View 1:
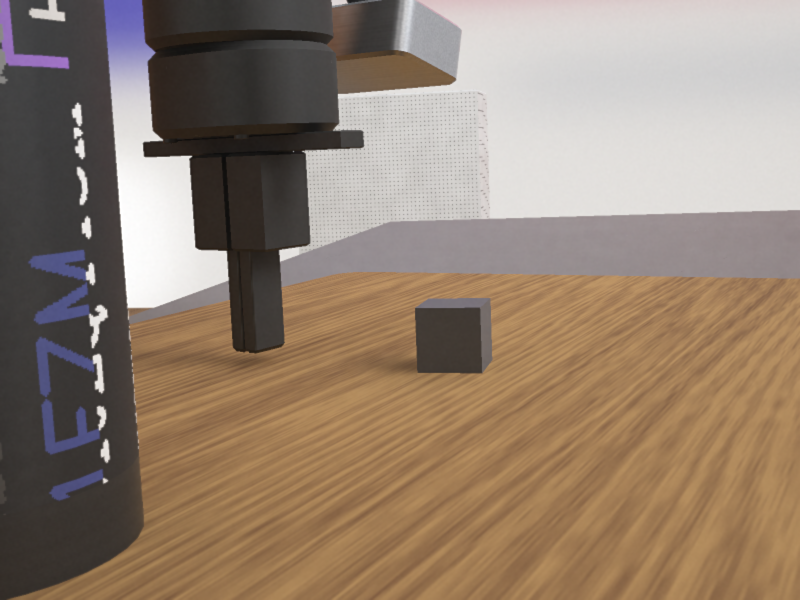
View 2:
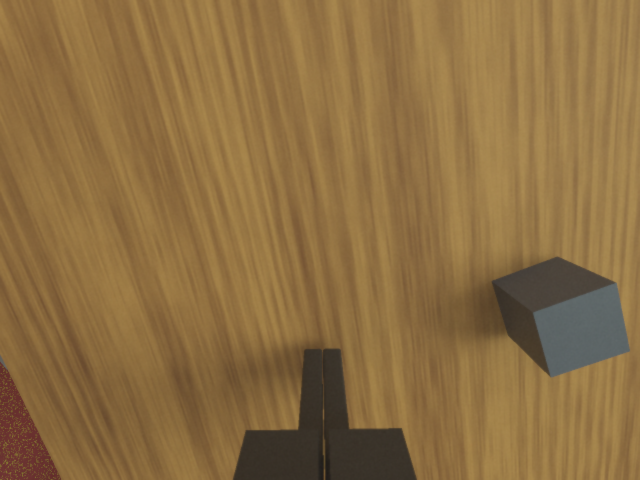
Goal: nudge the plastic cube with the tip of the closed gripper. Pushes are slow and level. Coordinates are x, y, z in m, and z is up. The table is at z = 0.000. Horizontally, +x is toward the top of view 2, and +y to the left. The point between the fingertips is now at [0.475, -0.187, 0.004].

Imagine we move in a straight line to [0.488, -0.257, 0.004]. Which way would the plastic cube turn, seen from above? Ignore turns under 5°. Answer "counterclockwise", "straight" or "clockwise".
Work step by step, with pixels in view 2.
The push goes from [322, 366] to [535, 333].
In view 2, it goes mostly right.
The center of mass is at [554, 312]. Projected to the push's height, it's at [540, 303].
The push's line passes below the center of mass.
Pushing right, below the center of mass, turns it counterclockwise.
Answer: counterclockwise
